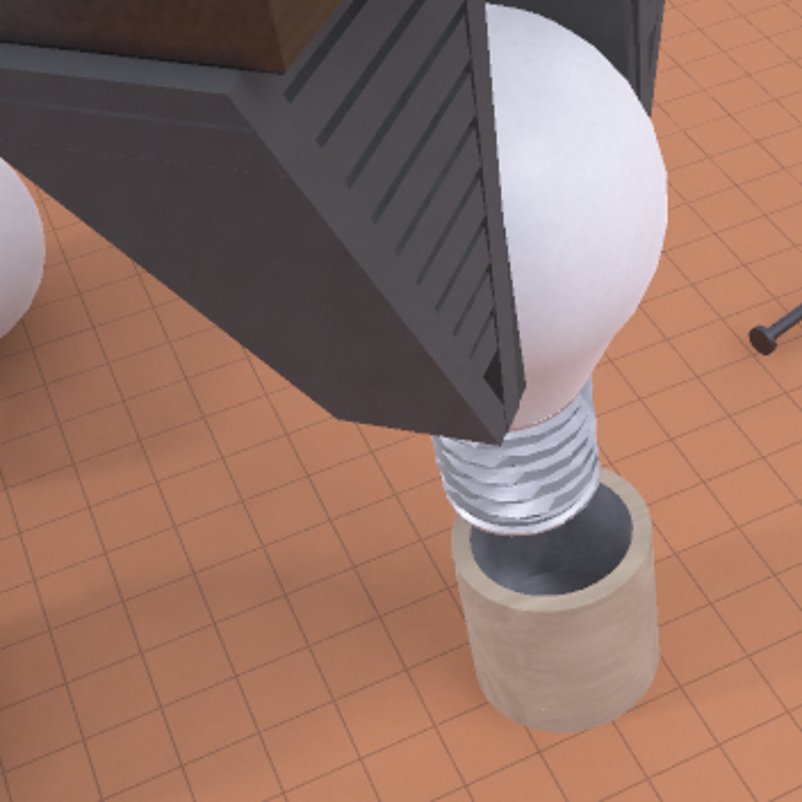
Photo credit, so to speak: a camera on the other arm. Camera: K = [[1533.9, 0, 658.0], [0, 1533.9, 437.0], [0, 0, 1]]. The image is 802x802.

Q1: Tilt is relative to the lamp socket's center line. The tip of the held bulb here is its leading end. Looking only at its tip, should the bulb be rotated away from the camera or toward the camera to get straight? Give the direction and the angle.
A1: Toward the camera, 2.6°
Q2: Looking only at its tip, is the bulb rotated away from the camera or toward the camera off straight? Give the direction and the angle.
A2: Away from the camera, 2.6°
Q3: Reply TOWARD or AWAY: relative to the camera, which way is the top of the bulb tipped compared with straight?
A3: TOWARD
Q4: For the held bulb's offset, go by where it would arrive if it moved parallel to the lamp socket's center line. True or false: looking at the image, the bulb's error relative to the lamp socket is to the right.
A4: False
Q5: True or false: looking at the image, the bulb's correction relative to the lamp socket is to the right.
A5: True
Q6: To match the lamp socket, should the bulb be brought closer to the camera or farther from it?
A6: Closer
